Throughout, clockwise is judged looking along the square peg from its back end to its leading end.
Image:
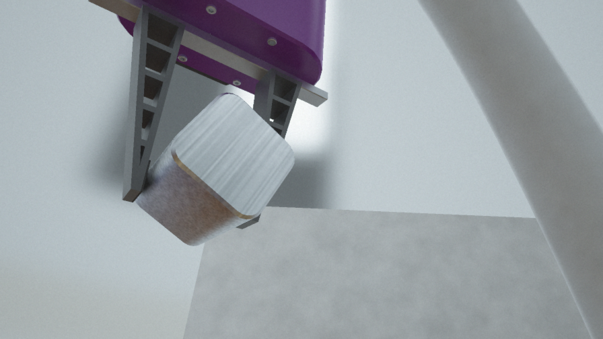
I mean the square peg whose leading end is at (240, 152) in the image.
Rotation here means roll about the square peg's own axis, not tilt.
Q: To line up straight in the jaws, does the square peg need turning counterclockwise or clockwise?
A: clockwise

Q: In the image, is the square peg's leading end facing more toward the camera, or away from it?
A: toward

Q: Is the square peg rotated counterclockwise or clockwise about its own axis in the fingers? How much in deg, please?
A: counterclockwise, 27.3°
